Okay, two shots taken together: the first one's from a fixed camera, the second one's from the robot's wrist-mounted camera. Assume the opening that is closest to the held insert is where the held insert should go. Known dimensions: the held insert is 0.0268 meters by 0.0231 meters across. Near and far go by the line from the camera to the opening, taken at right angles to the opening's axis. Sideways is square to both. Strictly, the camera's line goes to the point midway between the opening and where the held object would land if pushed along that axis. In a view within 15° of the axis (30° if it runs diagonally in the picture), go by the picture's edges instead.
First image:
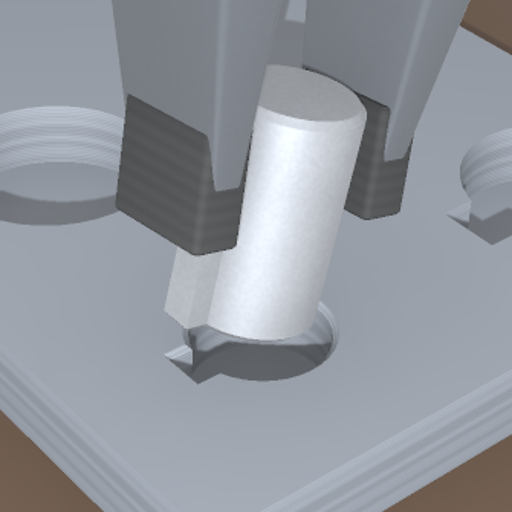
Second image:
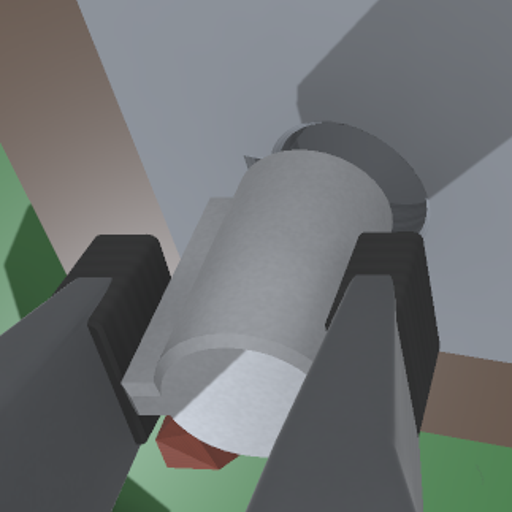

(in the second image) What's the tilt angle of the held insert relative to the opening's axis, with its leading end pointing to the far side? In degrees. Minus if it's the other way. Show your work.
If it were straight, the held insert would be seen about 48° from end-on
It's seen about 41° from end-on
Its tail end leans 48 - 41 = 7° to the near side, so its leading end points to the far side
=> 7
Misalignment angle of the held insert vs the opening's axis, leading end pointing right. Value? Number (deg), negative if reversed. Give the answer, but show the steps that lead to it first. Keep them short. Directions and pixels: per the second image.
Leading end at (317, 207)
30 mm back along its center line: (267, 349)
If it were straight, that would be at (217, 345)
The difference has a component of 42.8 px right
At about 7.87 px/mm, that's 42.8 / 7.87 = 5.4 mm
Its tail end leans asin(5.4 / 30) = 10° that way, so its leading end points left
=> -10
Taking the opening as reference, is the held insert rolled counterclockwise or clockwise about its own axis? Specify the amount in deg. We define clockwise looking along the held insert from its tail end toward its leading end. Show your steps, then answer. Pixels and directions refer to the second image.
Across its leading end, its midline runs from (238, 208) to (397, 206)
Matched to the opening, that would run from (238, 208) to (397, 206)
So it's rolled about 0°
=> 0°
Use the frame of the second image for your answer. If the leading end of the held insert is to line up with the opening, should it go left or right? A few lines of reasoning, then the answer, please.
Leading end at (317, 207), opening at (349, 193)
Gap along the axis ≈ 5.4 mm
Pushed straight in, it lands at (332, 186)
Its miss has a component of 17.9 px left
Scale that way ≈ 6.65 px/mm
Offset = 17.9 / 6.65 = 2.7 mm
=> right
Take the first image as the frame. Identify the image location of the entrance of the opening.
(261, 329)
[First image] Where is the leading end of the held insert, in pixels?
(245, 308)
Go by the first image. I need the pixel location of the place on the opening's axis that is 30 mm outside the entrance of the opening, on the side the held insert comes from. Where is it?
(266, 182)
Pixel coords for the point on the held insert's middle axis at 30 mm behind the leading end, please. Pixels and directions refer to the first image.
(283, 147)
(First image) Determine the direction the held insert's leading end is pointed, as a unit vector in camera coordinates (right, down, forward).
[-0.23, 0.87, 0.44]
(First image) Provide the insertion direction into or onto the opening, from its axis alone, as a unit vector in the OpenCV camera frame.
[-0.06, 0.81, 0.58]
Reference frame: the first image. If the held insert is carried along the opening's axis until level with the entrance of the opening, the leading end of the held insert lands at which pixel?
(245, 333)
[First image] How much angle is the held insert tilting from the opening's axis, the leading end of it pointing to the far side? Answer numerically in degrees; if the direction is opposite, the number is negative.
-8
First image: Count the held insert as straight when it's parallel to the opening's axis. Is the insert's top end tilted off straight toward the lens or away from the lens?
Away from the lens, 8 degrees.
